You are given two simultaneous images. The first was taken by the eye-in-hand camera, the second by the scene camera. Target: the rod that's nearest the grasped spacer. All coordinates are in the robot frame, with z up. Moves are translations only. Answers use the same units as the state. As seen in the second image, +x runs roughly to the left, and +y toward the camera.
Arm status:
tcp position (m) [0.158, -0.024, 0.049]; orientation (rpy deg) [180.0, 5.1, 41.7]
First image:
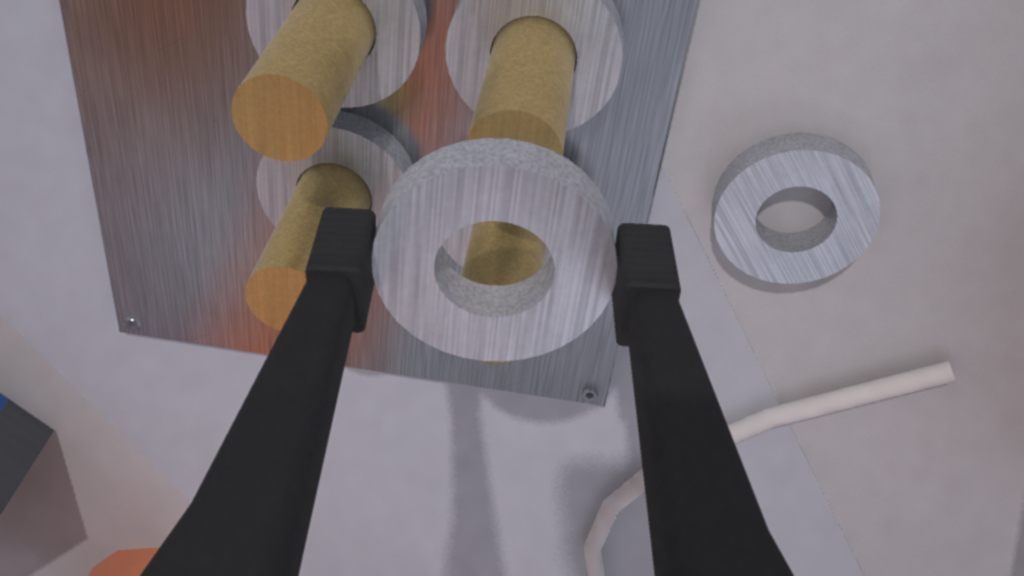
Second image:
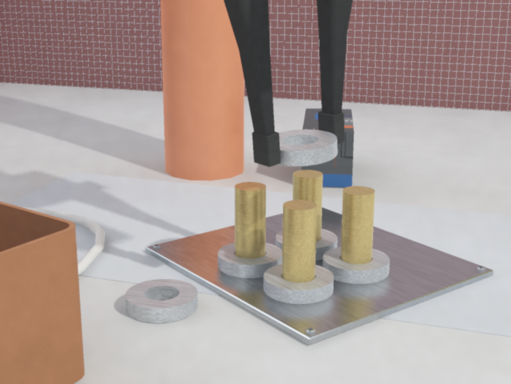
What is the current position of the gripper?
[0.158, -0.024, 0.049]

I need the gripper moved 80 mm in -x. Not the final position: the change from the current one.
[-0.080, 0.000, 0.000]
